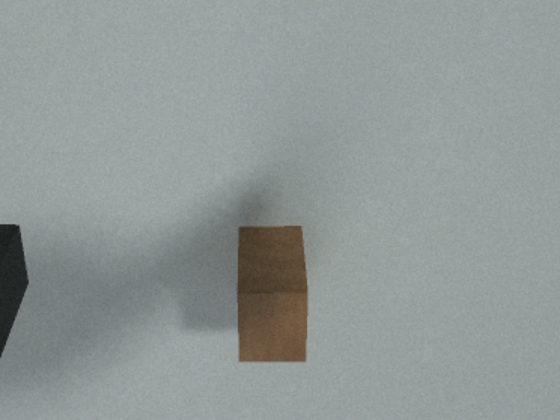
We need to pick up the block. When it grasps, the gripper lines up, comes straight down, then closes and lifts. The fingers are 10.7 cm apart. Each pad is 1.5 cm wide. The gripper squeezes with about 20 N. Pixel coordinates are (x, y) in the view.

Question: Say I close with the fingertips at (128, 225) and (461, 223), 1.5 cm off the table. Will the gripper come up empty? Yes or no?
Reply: Yes
